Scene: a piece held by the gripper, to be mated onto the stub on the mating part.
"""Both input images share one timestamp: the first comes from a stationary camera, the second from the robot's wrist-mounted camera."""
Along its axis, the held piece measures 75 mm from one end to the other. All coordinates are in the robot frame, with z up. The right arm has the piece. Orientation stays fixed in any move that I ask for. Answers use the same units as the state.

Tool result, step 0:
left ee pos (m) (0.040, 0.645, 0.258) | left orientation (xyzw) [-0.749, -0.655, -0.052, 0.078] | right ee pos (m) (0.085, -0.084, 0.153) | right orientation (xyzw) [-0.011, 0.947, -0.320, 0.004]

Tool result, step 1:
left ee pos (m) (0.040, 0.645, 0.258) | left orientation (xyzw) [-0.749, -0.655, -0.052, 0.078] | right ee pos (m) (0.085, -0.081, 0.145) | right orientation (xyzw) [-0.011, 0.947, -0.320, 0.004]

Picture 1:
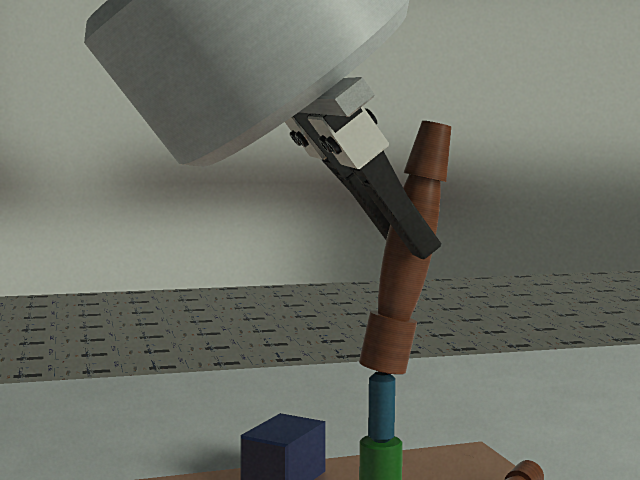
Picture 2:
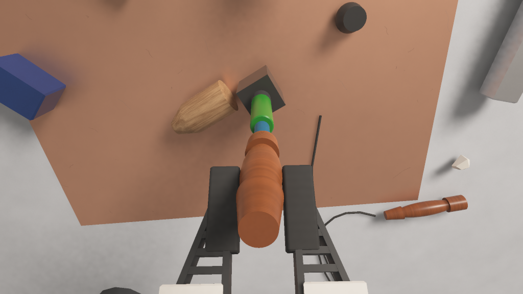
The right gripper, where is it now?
(0.085, -0.081, 0.145)

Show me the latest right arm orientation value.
[-0.011, 0.947, -0.320, 0.004]
